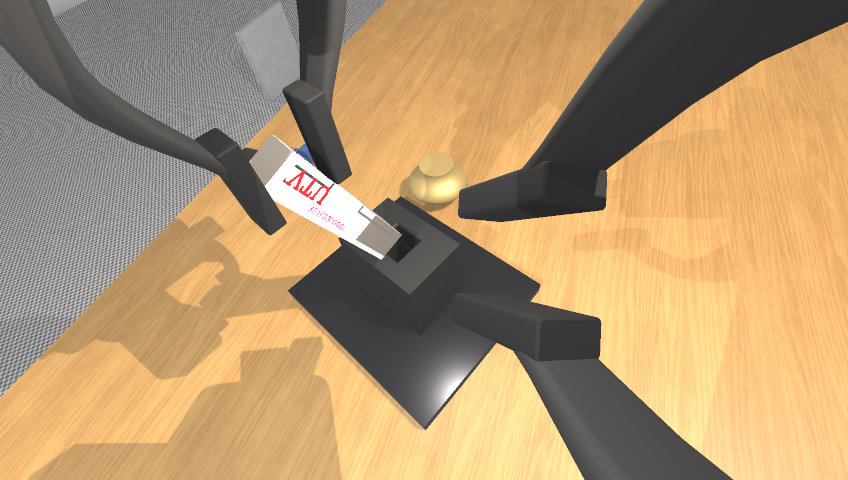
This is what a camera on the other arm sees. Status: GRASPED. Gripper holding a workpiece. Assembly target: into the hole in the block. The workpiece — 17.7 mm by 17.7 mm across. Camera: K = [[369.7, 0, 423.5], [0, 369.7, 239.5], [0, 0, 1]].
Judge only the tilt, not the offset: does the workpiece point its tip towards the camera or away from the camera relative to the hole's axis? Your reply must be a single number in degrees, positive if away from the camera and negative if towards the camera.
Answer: +12.0
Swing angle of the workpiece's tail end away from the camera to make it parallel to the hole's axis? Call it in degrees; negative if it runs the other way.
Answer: +12.0
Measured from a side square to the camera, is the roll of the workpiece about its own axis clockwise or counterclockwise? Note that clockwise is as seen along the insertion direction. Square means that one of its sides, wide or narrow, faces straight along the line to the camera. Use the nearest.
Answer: Clockwise
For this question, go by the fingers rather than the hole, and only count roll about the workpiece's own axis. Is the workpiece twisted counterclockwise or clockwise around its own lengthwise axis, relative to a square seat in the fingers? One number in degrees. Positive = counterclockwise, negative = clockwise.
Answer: -4.8
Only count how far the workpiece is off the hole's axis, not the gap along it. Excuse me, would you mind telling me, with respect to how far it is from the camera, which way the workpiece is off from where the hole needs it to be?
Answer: Too near the camera
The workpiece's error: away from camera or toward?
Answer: Toward the camera.
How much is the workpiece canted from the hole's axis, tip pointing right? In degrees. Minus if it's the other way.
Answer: +20.1
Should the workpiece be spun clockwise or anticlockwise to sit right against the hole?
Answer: anticlockwise
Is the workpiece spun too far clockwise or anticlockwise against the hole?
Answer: clockwise
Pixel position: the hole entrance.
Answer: (397, 241)
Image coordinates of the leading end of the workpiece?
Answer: (381, 238)
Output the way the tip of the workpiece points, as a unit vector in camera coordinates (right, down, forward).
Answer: [0.37, 0.30, 0.88]
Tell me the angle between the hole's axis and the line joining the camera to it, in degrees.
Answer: 37.8°
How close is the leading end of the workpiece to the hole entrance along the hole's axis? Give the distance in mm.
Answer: 14 mm
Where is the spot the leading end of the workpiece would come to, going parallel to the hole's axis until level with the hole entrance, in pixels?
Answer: (386, 252)
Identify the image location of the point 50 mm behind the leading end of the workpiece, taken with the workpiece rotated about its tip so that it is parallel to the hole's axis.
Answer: (360, 172)
